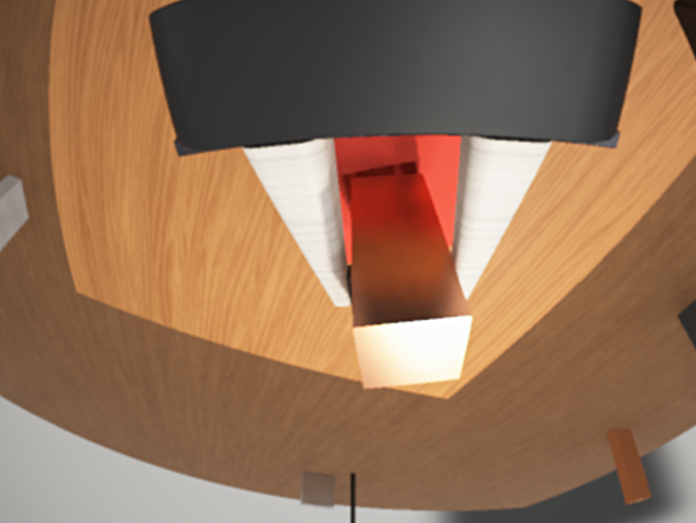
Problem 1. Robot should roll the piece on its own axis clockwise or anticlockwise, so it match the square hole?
anticlockwise
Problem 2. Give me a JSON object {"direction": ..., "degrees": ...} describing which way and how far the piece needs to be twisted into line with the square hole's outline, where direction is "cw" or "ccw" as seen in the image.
{"direction": "ccw", "degrees": 10}
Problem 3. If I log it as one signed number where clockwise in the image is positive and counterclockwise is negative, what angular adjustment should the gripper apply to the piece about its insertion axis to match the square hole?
-10°
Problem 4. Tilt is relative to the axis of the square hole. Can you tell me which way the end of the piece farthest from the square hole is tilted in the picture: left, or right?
Right
